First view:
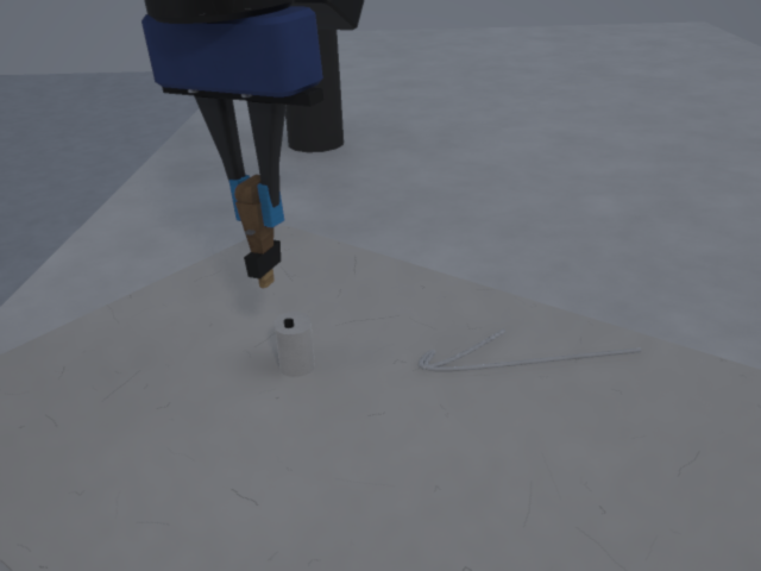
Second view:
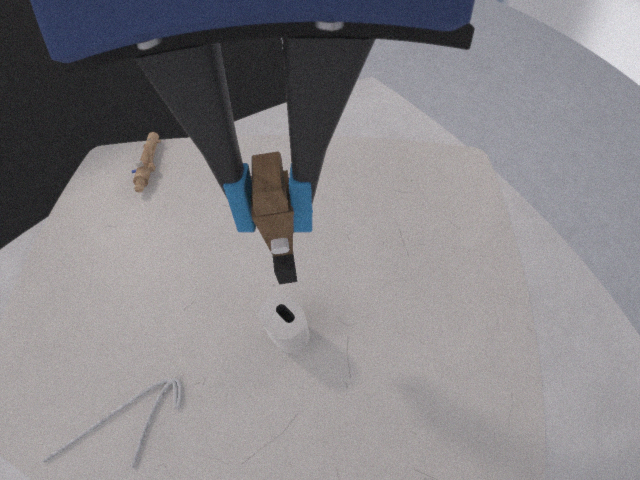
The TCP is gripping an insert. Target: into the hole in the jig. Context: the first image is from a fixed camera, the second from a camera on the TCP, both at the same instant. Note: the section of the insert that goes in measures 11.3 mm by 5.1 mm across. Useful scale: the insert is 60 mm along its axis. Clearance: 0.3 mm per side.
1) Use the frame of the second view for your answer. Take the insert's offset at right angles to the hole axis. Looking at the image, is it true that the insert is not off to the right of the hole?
No
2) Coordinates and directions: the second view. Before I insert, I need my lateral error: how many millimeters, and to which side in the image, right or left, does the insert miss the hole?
7.1 mm, right
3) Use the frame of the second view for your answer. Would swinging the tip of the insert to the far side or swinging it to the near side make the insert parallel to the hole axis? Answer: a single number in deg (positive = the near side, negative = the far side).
0
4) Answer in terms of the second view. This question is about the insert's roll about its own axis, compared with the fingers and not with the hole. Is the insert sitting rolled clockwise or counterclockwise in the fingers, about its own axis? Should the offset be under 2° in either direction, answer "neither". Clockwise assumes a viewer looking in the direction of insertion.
Counterclockwise
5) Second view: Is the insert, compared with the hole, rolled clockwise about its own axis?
Yes
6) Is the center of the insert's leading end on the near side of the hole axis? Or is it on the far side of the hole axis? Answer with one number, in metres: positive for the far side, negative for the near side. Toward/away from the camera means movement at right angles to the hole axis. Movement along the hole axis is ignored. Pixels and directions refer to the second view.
0.0076
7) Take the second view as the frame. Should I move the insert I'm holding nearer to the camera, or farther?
I should move it nearer.
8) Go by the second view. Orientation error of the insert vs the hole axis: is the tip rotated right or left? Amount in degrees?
1° left
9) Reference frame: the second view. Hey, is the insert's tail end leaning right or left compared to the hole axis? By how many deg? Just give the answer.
1° right
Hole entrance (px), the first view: (288, 323)
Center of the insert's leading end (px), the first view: (266, 283)
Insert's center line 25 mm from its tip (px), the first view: (261, 242)
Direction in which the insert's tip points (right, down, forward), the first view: [0.04, 0.88, 0.47]
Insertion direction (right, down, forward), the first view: [0.03, 0.88, 0.47]
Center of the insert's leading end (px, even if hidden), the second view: (287, 270)
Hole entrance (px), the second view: (285, 313)
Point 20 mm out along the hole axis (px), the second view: (279, 297)
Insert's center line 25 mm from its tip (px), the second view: (280, 237)
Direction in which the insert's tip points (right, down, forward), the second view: [0.03, 0.56, 0.83]
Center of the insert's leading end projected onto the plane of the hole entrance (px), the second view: (294, 296)
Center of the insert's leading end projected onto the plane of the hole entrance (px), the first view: (272, 328)
